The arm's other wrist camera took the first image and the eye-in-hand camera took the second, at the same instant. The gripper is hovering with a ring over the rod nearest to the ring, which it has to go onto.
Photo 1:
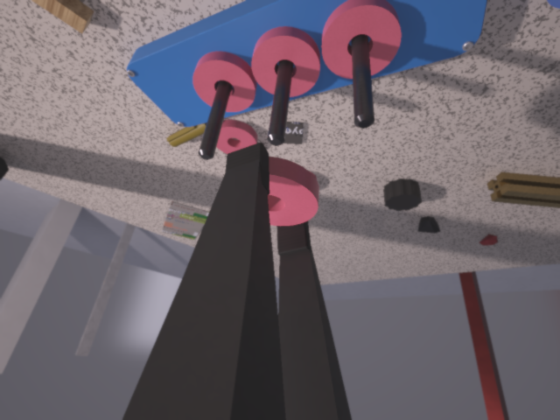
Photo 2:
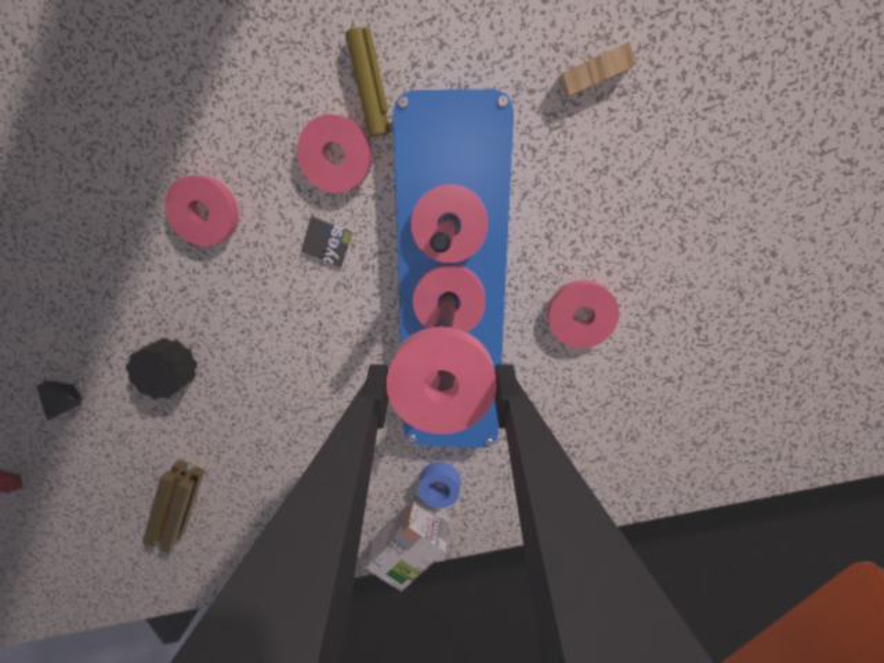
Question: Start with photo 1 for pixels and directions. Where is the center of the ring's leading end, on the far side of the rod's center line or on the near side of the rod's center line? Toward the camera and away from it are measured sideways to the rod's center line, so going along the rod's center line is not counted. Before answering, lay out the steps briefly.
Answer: Photo 1: leading end at (273, 186), rod at (275, 142)
Photo 2: leading end at (441, 375), rod at (440, 340)
Let g be the gap along the axis, d the offset away from photo 1's camera, and s the offset to the right in photo 1
s ≈ 1.4 mm
In photo 1 it looks 17.9 mm out along the axis: 0.77 g + 0.64 d = 17.9
In photo 2 it looks 3.5 mm across the axis (right is positive): -0.96 d - 0.28 s = 3.5
Solving: g = 26.6 mm, d = -4.1 mm
So: Near side

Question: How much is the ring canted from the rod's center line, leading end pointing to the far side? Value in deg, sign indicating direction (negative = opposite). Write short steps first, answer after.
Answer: If it were straight, the ring would be seen about 59° from end-on
It's seen about 56° from end-on
Its rear end leans 59 - 56 = 3° to the near side, so its leading end points to the far side
So: 3

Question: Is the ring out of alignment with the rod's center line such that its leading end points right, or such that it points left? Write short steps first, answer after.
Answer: Leading end at (273, 186)
10 mm back along its center line: (269, 206)
If it were straight, that would be at (270, 207)
The difference has a component of 1.2 px left
At about 2.51 px/mm, that's 1.2 / 2.51 = 0.5 mm
Its rear end leans asin(0.5 / 10) = 3° that way, so its leading end points right
So: Right
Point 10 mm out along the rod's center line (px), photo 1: (273, 159)
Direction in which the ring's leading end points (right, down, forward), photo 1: [0.14, -0.84, 0.52]
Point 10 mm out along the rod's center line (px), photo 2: (438, 349)
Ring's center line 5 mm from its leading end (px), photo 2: (441, 381)
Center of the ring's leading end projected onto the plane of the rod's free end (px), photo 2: (446, 347)
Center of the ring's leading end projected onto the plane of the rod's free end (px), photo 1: (279, 137)
